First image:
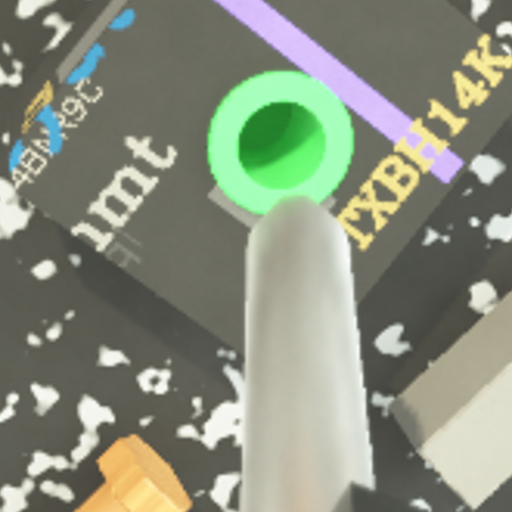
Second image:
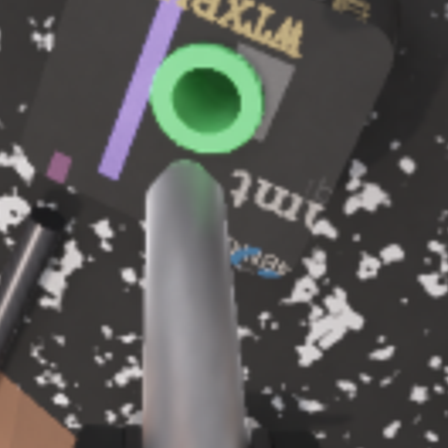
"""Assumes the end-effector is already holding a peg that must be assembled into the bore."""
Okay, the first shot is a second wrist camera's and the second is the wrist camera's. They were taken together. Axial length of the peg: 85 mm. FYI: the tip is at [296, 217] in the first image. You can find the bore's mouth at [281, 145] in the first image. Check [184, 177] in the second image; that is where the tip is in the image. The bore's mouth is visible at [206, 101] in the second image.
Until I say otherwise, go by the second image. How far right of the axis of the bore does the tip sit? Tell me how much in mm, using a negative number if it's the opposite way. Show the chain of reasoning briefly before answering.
Tip at [184, 177], bore at [206, 101]
Gap along the axis ≈ 29.3 mm
Pushed straight in, it lands at [221, 117]
Its miss has a component of 16.2 px right
Scale that way ≈ 4.91 px/mm
Offset = 16.2 / 4.91 = 3.3 mm
Final answer: 3.3
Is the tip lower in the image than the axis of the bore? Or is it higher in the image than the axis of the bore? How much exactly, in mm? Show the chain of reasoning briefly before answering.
Tip at [184, 177], bore at [206, 101]
Gap along the axis ≈ 29.3 mm
Pushed straight in, it lands at [221, 117]
Its miss has a component of 15.2 px down in the image
Scale that way ≈ 4.67 px/mm
Offset = 15.2 / 4.67 = 3.3 mm
Final answer: lower, 3.3 mm
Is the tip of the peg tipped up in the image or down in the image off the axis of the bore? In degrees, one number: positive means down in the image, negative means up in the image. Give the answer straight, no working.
-6
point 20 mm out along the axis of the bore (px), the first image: [311, 181]
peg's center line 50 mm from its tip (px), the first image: [307, 480]
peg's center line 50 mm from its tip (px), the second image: [192, 370]
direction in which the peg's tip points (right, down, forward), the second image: [0.01, -0.37, 0.93]
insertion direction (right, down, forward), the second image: [0.29, -0.26, 0.92]
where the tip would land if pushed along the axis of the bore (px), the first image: [255, 159]
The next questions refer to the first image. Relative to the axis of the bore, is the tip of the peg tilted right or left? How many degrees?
right, 11°
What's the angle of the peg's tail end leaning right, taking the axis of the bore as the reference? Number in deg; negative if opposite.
-11
